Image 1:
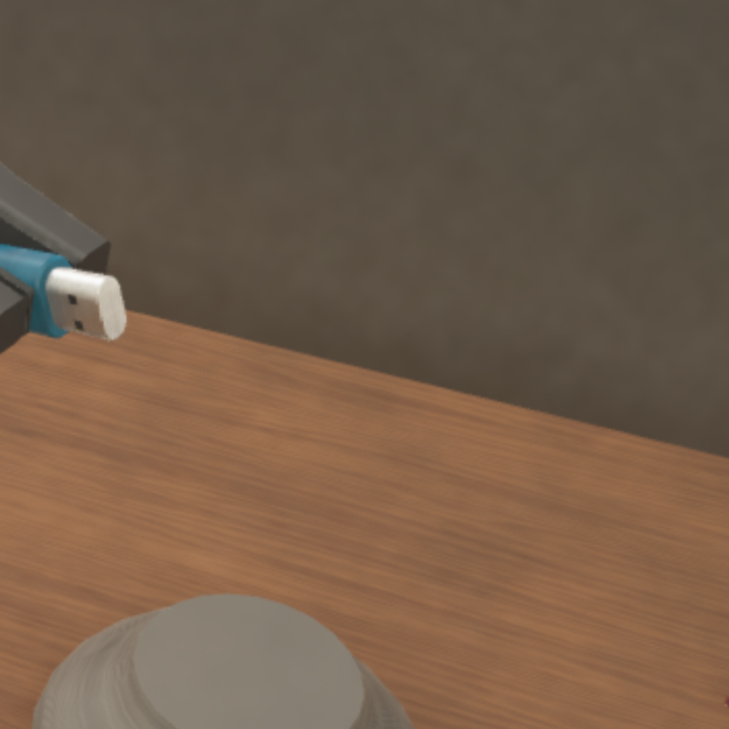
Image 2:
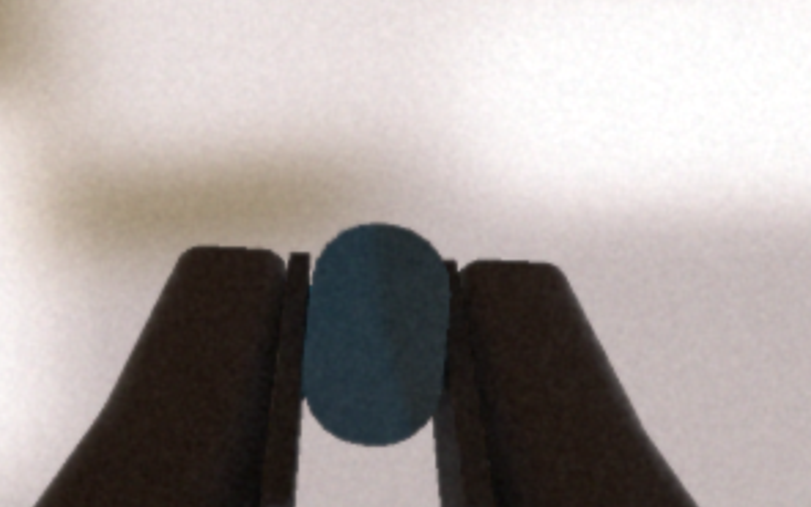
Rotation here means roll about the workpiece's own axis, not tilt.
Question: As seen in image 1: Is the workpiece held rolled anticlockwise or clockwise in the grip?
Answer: Anticlockwise

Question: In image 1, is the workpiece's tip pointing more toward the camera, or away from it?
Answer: Toward

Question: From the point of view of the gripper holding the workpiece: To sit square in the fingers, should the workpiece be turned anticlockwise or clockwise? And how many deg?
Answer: 3° anticlockwise

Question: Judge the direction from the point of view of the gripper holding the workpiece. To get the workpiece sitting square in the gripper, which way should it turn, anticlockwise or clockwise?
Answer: Anticlockwise

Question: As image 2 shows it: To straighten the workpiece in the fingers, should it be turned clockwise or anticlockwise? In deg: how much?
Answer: 3° anticlockwise
